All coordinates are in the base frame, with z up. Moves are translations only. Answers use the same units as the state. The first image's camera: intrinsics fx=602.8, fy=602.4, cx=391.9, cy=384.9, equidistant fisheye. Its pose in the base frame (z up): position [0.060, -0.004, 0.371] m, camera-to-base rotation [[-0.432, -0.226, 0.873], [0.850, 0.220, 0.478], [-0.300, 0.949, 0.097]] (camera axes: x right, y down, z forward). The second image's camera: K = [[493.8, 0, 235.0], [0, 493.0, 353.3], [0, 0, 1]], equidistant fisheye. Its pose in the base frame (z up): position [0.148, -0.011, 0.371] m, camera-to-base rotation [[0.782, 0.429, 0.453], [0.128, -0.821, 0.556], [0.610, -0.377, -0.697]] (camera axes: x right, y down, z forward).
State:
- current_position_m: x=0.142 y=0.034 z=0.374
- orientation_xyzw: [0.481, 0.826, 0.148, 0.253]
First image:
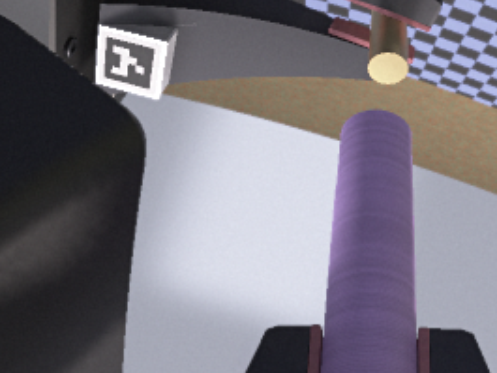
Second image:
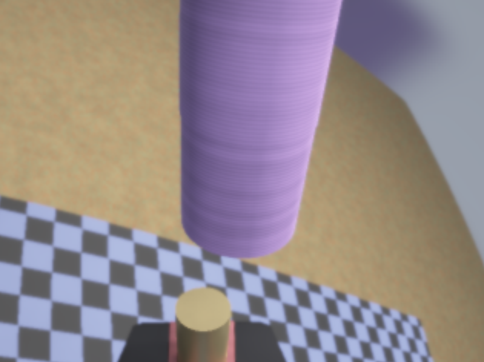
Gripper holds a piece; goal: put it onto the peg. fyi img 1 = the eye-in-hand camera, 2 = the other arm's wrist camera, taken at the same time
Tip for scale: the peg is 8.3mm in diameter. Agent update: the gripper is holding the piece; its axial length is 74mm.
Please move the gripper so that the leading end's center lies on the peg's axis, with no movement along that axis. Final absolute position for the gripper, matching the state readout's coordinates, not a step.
x=0.139 y=0.034 z=0.372
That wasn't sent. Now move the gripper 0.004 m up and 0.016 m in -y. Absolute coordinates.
x=0.142 y=0.018 z=0.378
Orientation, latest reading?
[0.481, 0.826, 0.148, 0.253]
